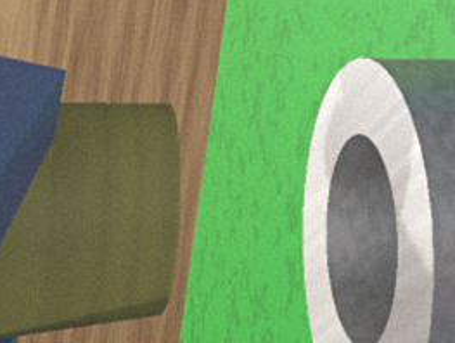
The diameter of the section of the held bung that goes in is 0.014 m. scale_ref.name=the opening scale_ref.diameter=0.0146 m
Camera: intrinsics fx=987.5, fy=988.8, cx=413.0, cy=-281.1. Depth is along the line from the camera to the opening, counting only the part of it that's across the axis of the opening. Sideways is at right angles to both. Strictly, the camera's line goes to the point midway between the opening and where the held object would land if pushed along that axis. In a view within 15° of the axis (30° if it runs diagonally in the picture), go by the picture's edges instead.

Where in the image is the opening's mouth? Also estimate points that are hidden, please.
(358, 237)
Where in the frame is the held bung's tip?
(163, 204)
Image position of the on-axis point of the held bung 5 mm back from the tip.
(87, 210)
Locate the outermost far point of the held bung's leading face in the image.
(148, 207)
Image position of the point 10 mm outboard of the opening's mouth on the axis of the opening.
(230, 245)
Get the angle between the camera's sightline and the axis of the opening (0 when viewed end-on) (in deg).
68°
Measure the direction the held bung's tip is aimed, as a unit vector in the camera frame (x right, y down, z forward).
[0.92, 0.11, 0.37]
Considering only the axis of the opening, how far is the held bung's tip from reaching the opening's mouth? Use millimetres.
15.6 mm
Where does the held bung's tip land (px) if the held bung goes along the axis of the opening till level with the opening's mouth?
(370, 194)
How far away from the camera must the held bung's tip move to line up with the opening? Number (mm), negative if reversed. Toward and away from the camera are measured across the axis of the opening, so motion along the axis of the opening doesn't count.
2.6
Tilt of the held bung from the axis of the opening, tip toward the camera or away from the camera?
Toward
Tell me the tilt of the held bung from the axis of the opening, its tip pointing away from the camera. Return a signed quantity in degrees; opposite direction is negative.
-3
